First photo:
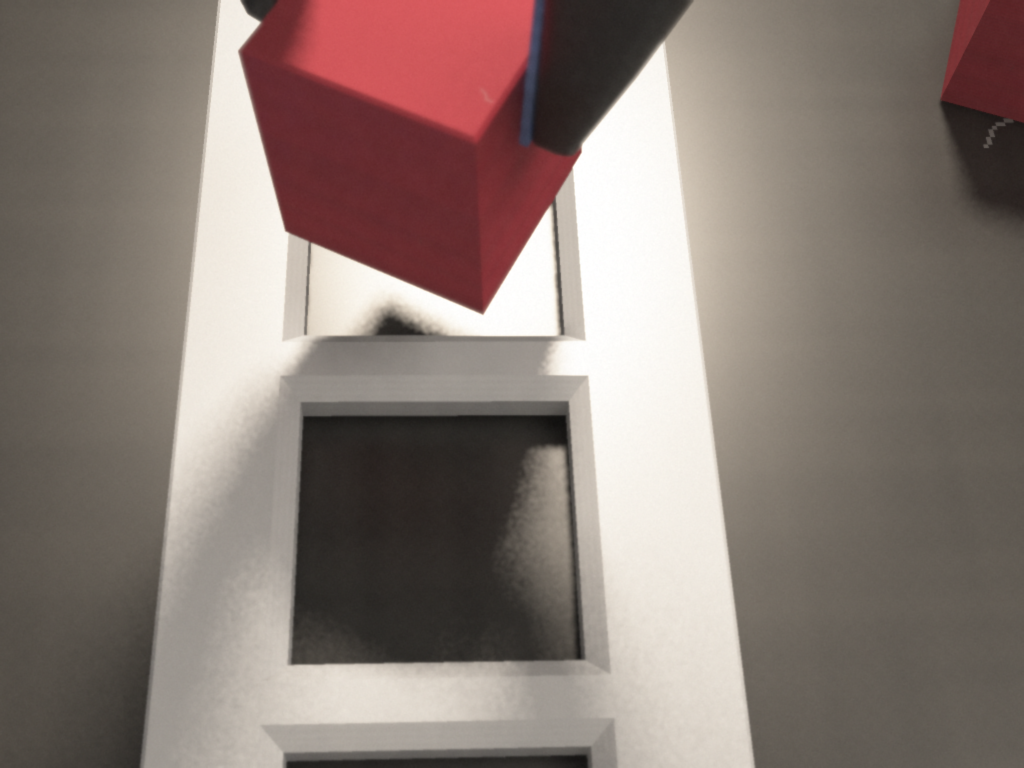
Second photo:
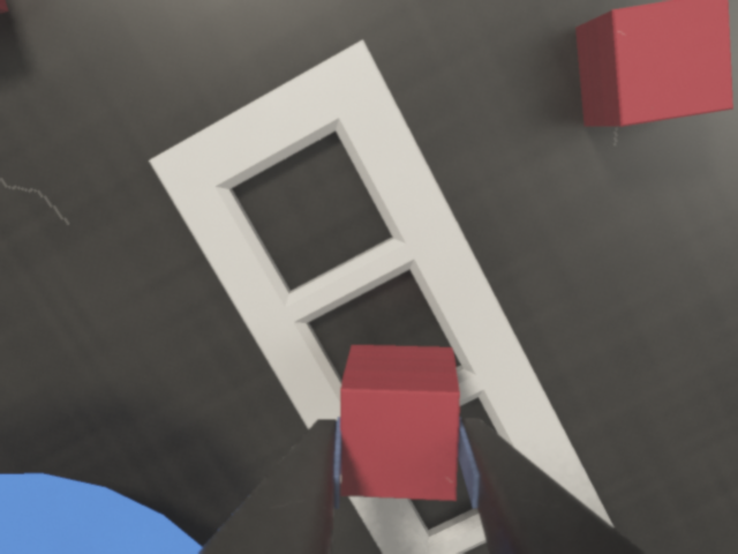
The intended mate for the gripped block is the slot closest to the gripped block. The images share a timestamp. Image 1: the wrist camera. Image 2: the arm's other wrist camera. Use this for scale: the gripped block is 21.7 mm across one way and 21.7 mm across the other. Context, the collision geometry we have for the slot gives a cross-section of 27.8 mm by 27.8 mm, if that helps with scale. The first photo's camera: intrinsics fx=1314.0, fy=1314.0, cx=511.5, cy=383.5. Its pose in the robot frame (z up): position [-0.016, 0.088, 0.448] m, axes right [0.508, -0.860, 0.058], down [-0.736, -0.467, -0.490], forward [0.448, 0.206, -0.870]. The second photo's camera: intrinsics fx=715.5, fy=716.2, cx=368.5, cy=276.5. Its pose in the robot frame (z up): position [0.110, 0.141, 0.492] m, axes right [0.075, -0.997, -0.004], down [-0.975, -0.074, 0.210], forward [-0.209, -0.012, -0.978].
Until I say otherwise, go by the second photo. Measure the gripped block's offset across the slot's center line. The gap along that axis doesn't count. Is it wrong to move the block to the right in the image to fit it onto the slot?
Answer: Yes
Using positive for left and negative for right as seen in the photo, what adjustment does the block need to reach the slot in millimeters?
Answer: +2.7 mm
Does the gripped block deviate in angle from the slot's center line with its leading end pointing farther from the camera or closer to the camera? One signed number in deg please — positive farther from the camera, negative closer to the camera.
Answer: -1
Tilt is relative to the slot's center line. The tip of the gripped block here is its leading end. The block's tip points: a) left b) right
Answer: b
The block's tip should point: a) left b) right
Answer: a
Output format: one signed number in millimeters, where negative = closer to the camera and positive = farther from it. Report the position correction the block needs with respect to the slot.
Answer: -6.1
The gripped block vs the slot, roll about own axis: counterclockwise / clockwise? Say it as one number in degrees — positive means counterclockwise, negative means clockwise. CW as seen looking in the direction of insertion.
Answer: -29
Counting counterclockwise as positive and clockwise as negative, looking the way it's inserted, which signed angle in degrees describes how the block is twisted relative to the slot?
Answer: -29°
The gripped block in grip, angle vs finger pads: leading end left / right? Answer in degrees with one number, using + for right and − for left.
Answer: +5
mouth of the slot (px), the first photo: (434, 218)
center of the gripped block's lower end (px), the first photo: (436, 193)
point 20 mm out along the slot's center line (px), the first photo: (435, 95)
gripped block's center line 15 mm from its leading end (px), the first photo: (427, 89)
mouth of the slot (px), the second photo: (385, 348)
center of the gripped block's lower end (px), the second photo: (401, 392)
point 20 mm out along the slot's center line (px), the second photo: (387, 378)
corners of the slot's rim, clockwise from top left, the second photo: (305, 325), (410, 270), (464, 371), (361, 423)
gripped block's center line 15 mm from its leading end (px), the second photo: (399, 422)
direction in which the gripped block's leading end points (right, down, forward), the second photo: [0.06, -0.23, 0.97]
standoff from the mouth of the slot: 13.1 mm
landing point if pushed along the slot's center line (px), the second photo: (398, 372)
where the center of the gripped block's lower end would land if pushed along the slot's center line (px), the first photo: (435, 268)
